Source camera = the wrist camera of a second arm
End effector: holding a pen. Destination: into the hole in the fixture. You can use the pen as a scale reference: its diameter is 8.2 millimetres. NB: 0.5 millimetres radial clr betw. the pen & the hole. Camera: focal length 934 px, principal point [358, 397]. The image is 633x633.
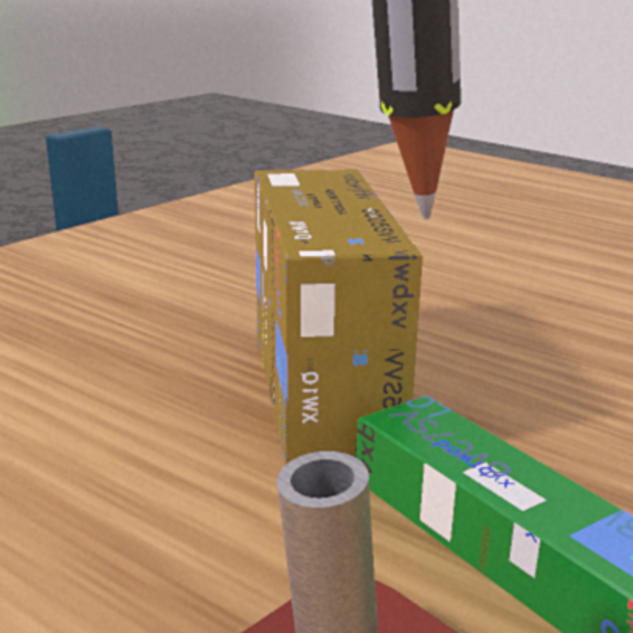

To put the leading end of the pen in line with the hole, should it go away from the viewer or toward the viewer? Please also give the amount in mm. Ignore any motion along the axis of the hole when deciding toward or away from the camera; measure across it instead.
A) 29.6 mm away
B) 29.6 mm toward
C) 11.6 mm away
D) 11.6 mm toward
C
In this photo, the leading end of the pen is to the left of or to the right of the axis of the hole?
Right
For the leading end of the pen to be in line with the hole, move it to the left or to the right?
Left
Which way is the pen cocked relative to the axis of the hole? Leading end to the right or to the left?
Right
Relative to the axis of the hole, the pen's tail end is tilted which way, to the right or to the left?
Left
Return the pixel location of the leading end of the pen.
[426, 218]
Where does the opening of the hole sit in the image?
[322, 478]
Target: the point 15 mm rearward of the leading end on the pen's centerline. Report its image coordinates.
[418, 74]
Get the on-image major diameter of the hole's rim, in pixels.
65 px
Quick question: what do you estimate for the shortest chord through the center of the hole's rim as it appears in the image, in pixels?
39 px
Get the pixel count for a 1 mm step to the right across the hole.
7.1
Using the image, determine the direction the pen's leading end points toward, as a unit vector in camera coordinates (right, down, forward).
[0.09, 0.84, 0.54]
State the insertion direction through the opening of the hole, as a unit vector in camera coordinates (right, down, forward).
[0.06, 0.85, 0.53]
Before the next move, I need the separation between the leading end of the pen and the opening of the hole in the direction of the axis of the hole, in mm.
42.5 mm
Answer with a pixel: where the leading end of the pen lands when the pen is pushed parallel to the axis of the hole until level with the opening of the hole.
[432, 525]
